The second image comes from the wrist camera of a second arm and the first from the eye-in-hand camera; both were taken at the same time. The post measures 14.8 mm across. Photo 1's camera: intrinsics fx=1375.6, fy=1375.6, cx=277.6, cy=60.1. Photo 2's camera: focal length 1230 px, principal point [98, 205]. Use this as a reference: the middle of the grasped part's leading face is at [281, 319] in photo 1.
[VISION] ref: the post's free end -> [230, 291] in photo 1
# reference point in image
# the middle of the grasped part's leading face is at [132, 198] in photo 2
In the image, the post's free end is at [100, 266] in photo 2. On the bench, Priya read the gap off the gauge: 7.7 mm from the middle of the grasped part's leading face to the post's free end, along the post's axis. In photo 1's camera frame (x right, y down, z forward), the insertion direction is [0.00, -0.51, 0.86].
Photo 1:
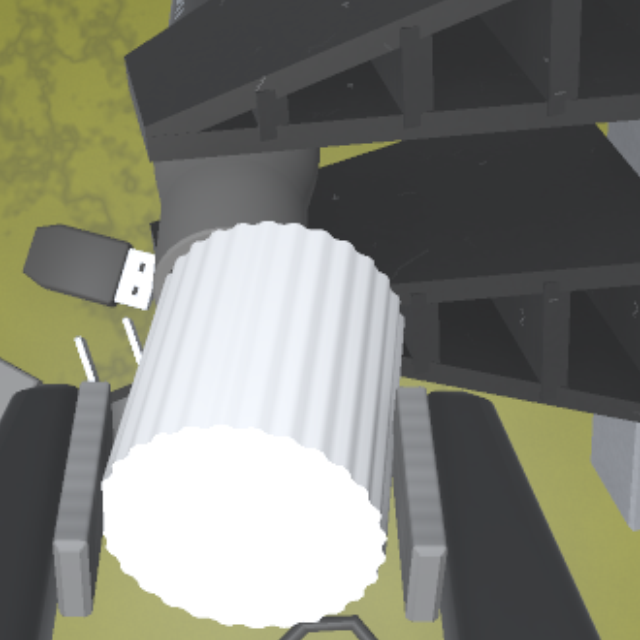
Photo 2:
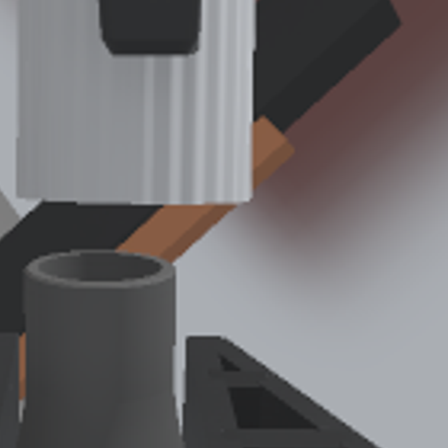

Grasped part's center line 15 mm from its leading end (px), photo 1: [256, 446]
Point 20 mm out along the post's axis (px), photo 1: [223, 453]
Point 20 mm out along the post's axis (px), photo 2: [100, 60]
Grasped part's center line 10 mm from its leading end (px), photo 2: [134, 89]
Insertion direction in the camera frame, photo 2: [0.00, 0.98, 0.18]
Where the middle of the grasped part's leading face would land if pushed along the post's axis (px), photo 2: [132, 279]
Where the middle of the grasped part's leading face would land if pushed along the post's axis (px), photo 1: [281, 263]
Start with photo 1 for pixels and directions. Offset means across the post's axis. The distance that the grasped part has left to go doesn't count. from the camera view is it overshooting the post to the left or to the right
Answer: to the right
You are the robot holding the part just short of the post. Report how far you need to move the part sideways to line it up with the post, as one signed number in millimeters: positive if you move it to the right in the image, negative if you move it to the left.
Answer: -4.7 mm
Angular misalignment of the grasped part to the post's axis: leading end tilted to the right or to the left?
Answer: Right
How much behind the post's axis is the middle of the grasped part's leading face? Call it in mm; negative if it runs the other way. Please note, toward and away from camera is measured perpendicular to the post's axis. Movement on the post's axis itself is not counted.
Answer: -3.5
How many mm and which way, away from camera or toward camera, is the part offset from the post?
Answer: 3.5 mm toward the camera.
